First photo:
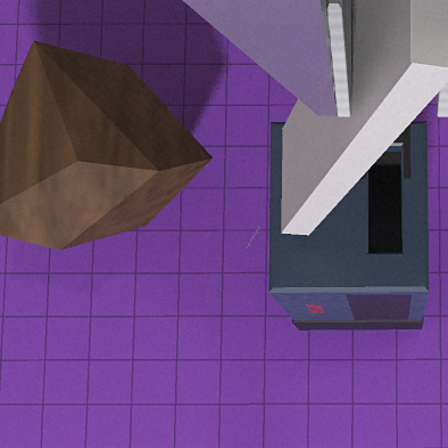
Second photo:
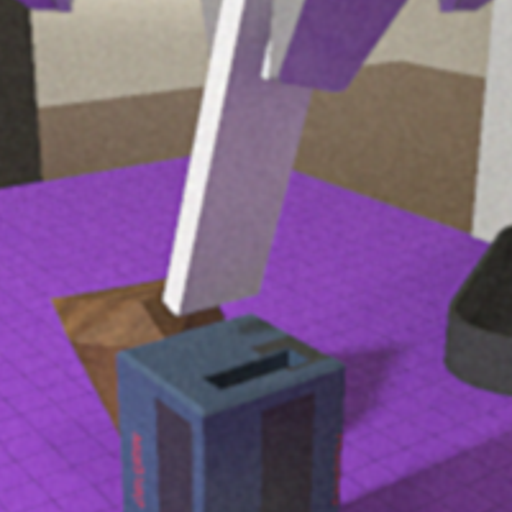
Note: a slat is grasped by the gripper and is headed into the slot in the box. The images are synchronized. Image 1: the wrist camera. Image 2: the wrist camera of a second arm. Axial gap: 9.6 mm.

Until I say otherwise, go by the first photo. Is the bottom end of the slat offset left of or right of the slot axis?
left
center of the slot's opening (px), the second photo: (256, 367)
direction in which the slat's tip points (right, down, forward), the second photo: [-0.21, 0.81, 0.55]
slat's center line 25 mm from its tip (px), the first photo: (322, 141)
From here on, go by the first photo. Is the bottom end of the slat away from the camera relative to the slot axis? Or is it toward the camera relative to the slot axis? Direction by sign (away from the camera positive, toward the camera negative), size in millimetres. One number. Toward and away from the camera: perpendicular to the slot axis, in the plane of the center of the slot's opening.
5
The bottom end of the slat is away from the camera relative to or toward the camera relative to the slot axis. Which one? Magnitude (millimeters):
5 mm away
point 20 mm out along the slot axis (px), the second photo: (257, 281)
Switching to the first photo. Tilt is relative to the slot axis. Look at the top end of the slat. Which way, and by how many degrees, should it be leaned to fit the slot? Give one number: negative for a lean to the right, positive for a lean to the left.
+17°
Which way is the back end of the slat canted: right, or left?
It's canted right.
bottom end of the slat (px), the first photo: (295, 181)
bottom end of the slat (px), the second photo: (212, 298)
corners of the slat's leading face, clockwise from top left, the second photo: (164, 300), (244, 281), (258, 295), (177, 316)
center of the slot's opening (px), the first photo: (385, 198)
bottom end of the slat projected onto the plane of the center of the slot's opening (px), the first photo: (300, 194)
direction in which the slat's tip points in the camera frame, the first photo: [-0.30, 0.13, 0.94]
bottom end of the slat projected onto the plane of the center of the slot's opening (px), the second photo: (212, 336)
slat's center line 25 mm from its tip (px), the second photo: (233, 205)
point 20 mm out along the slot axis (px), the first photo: (384, 171)
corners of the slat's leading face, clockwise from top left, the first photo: (282, 128), (309, 131), (308, 235), (281, 233)
